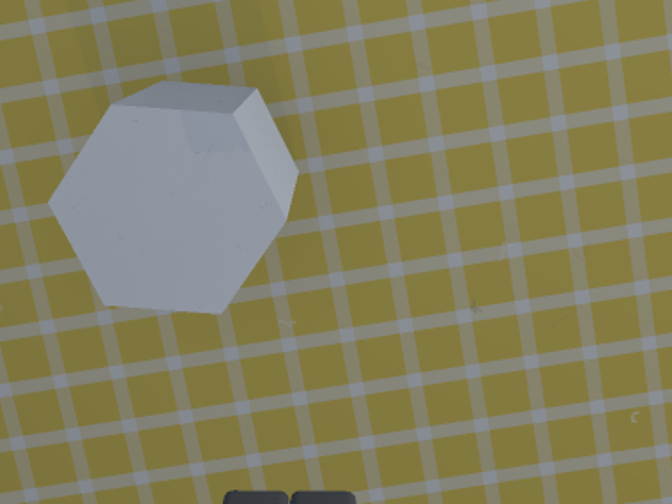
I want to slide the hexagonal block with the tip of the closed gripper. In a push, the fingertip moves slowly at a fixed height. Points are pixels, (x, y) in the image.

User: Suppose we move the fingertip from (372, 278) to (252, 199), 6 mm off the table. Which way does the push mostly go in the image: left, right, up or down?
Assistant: left

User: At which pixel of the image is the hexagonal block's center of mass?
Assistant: (188, 185)

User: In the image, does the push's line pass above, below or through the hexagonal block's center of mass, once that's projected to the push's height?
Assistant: Through it

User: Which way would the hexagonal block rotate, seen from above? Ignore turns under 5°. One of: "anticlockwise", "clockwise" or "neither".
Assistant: neither
